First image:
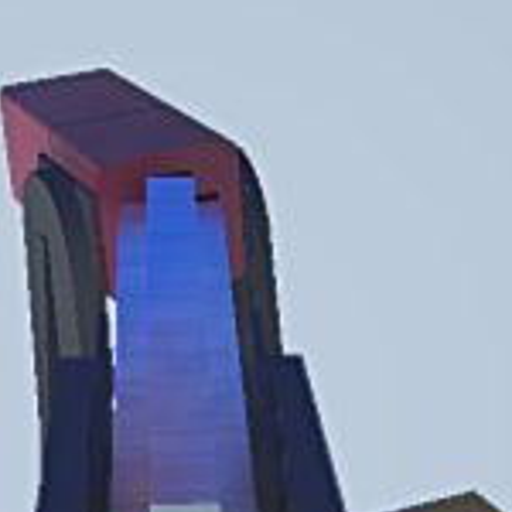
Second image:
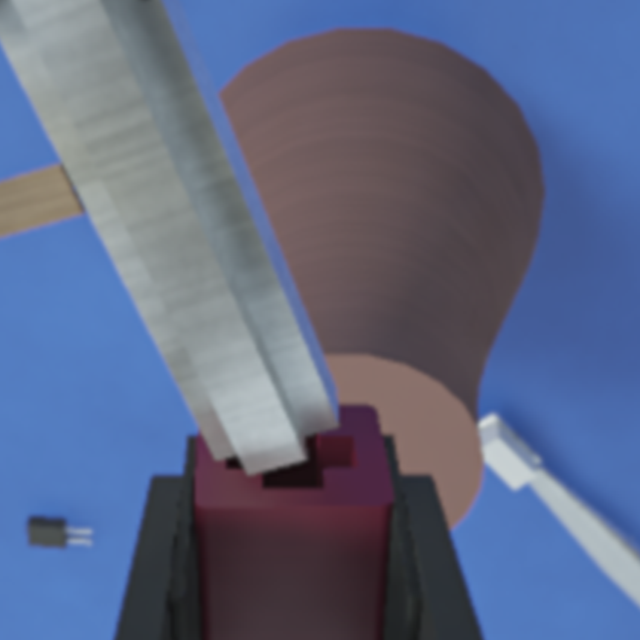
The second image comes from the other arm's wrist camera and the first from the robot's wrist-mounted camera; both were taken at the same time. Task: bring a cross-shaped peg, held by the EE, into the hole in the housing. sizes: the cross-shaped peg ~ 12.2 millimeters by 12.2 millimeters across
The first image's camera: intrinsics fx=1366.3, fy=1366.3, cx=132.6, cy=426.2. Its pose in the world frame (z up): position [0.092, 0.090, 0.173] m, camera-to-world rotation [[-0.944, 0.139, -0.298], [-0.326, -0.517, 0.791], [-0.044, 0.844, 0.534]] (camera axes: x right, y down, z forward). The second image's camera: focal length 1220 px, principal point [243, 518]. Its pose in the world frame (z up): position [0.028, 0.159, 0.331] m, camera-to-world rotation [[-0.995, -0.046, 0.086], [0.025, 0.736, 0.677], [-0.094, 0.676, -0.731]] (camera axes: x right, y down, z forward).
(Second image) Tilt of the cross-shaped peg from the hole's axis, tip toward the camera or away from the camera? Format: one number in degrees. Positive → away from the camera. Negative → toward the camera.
9
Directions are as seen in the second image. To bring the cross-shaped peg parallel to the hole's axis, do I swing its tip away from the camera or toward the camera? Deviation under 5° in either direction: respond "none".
toward
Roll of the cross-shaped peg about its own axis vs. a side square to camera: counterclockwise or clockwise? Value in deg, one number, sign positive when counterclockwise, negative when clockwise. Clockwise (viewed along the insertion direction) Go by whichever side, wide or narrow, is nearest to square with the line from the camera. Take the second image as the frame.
-15
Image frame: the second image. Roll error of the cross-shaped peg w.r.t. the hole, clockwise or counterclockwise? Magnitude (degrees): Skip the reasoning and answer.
clockwise, 3°
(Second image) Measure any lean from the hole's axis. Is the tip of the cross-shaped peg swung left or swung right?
It's swung right.
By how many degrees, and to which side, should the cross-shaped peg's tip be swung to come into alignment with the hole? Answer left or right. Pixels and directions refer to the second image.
20 degrees, left
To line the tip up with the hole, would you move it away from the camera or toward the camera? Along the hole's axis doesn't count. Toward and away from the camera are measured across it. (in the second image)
toward
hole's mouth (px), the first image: [173, 222]
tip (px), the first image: [170, 224]
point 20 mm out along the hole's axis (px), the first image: [237, 272]
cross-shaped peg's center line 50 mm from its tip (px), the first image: [180, 470]
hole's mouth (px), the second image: [290, 452]
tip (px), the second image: [276, 424]
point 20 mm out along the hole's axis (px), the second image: [293, 256]
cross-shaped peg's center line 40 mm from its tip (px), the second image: [95, 29]
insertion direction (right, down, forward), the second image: [0.01, 0.82, 0.58]
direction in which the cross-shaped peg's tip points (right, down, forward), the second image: [0.35, 0.68, 0.64]
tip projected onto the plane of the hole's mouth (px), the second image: [276, 448]
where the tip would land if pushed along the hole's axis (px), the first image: [162, 218]
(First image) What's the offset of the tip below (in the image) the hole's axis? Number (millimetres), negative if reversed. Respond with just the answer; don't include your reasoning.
-0.7
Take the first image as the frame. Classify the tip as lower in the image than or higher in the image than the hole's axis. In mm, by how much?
higher, 0.7 mm
